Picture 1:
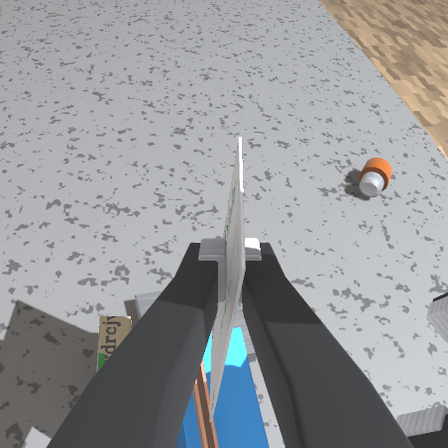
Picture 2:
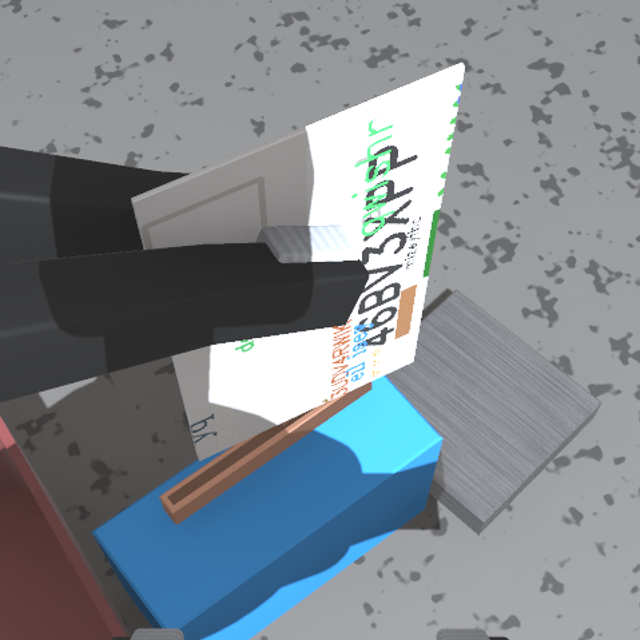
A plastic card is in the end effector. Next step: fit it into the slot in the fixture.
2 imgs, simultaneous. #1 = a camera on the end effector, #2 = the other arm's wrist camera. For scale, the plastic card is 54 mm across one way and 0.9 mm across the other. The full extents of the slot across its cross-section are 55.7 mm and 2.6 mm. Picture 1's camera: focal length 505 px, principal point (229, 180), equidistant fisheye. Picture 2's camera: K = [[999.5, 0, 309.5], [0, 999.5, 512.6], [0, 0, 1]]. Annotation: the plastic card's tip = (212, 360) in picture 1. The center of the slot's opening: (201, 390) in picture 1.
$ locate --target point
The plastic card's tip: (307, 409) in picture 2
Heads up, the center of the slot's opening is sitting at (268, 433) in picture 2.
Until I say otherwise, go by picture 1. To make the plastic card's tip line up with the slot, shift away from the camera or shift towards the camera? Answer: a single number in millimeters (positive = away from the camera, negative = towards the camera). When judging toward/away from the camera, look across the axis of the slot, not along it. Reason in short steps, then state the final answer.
Picture 1: bottom at (212, 360), slot at (201, 390)
Picture 2: bottom at (307, 409), slot at (268, 433)
Let g be the gap along the axis, d the offset away from picture 1's camera, and s the offset to the right in picture 1
s ≈ 2.1 mm
In picture 1 it looks 12.3 mm out along the axis: 0.47 g + 0.88 d - 0.01 s = 12.3
In picture 2 it looks 9.2 mm across the axis (right is positive): 0.97 d + 0.26 s = 9.2
Solving: g = 9.5 mm, d = 8.9 mm
Answer: -8.9

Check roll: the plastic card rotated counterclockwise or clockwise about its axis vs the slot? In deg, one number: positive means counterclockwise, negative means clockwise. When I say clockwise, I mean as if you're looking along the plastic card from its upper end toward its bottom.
-10
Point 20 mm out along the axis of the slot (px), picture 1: (205, 365)
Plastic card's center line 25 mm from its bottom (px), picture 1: (218, 324)
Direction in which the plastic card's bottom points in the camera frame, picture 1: [-0.12, 0.78, 0.62]
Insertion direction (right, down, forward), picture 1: [-0.11, 0.78, 0.62]
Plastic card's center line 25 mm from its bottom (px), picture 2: (306, 350)
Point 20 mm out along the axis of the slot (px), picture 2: (264, 391)
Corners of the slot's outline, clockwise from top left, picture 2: (166, 496), (358, 365), (365, 373), (173, 505)
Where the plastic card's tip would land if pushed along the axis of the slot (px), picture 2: (308, 428)
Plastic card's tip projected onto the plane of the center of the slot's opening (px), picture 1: (210, 372)
